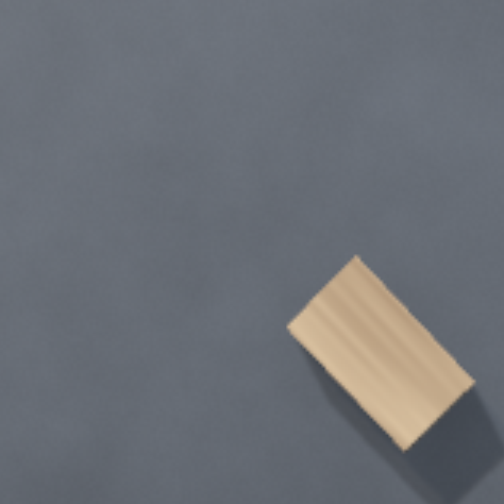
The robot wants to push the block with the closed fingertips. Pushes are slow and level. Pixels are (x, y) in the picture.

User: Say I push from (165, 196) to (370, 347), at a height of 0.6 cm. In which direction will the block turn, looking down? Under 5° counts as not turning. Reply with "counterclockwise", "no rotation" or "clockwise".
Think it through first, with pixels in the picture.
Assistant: In the picture, it goes mostly right.
The center of mass is at (382, 357).
The push's line passes through the center of mass.
Pushing right, through the center of mass, slides it with almost no turn.
Answer: no rotation
